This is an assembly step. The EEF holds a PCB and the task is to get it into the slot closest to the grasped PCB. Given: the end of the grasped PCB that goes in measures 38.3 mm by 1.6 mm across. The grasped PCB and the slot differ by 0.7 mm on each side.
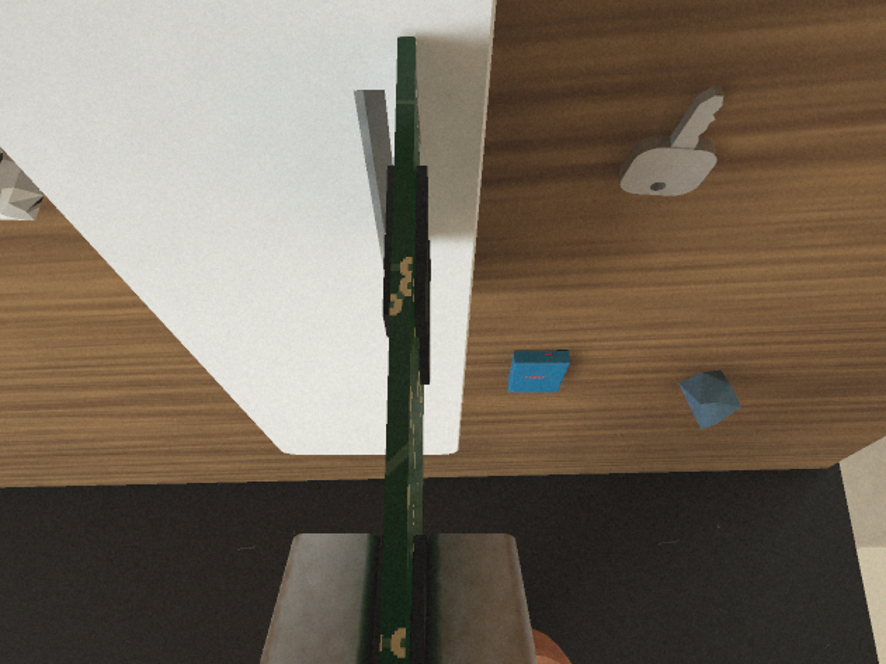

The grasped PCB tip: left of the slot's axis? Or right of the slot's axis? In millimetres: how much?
right, 3.4 mm

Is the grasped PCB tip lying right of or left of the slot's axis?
right
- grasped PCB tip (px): (414, 159)
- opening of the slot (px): (383, 197)
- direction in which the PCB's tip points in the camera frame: [0.00, -0.93, 0.37]

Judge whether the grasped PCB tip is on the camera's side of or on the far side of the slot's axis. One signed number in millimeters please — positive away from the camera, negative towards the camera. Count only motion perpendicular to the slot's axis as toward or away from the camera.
-8.5

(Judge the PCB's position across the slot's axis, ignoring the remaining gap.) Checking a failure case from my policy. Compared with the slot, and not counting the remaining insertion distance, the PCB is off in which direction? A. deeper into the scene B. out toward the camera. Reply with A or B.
B
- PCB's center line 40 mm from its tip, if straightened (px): (409, 529)
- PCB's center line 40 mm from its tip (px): (408, 529)

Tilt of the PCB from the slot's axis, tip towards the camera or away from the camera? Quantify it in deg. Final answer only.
0 degrees
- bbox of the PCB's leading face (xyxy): [397, 35, 425, 240]

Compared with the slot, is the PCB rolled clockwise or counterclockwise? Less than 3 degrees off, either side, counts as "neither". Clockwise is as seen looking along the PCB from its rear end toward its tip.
neither

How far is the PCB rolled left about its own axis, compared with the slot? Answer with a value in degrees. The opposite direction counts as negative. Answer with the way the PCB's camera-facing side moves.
0
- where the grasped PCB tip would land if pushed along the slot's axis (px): (414, 158)
